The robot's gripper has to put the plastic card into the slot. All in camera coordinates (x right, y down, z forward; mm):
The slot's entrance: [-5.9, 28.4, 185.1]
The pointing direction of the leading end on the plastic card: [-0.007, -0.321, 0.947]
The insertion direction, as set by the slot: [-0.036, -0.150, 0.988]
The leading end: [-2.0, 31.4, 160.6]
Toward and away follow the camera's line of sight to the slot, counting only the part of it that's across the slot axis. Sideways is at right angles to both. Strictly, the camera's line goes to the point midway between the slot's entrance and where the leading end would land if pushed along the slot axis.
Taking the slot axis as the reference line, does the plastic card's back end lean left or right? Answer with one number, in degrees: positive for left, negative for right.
+2
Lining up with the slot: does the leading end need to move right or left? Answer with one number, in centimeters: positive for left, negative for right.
+0.3
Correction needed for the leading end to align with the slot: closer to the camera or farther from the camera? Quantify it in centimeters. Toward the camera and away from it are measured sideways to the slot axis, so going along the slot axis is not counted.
Farther, 0.1 cm
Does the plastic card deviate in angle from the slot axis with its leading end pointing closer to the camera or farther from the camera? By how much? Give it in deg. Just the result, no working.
Closer, 10°
